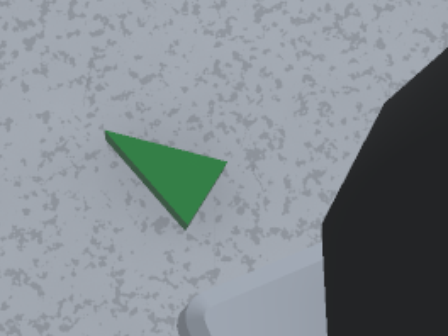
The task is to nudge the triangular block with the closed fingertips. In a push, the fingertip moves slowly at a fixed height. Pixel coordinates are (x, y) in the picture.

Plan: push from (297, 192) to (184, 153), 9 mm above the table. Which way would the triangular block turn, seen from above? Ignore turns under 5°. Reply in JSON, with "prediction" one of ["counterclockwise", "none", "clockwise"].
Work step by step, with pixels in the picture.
In the picture, it goes mostly left.
The center of mass is at (172, 176).
The push's line passes above the center of mass.
Pushing left, above the center of mass, turns it counterclockwise.
Answer: {"prediction": "counterclockwise"}
